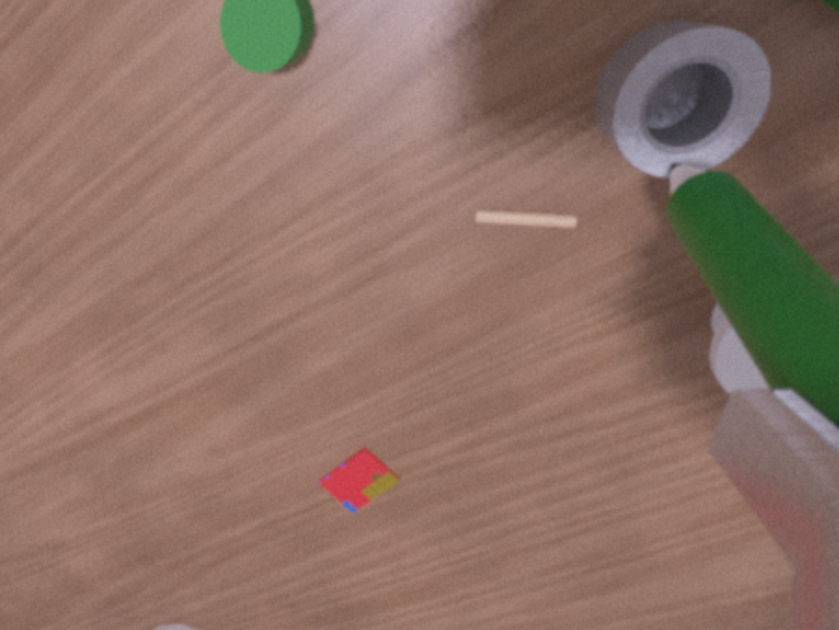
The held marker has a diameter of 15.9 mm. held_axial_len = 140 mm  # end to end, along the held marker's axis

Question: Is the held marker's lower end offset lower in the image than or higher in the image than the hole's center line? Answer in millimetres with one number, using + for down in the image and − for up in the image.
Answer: 14
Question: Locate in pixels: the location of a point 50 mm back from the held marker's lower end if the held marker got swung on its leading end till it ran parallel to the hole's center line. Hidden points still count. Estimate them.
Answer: (729, 217)
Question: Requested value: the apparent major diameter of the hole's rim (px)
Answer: 98 px
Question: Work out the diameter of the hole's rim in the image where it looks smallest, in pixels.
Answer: 73 px
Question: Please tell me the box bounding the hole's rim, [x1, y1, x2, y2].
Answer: [646, 63, 734, 148]
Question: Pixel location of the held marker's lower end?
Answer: (673, 165)
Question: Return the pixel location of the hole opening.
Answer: (689, 107)
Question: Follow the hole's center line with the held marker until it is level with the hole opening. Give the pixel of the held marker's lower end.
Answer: (672, 164)
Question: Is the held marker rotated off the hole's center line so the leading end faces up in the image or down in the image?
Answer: Up
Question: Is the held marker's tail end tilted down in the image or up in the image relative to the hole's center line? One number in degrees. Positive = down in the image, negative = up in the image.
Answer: 4
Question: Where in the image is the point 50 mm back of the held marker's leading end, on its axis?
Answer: (725, 232)
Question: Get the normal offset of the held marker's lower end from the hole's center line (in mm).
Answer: 14 mm
